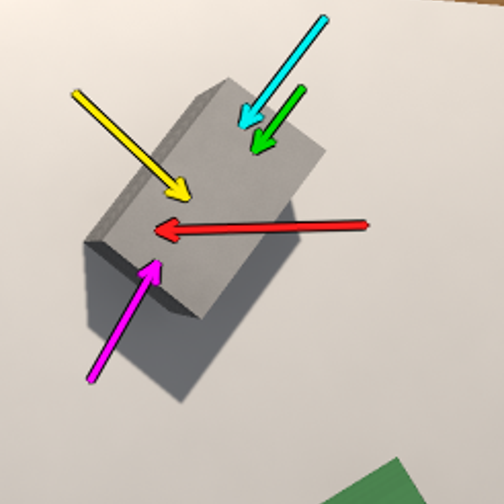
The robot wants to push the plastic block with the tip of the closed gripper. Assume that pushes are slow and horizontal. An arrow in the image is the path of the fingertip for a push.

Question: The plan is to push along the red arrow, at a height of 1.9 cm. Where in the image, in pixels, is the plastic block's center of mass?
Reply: (198, 198)

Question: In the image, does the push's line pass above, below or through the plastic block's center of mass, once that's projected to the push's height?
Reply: Below it

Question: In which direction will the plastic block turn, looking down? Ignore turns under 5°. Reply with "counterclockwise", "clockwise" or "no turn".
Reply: clockwise
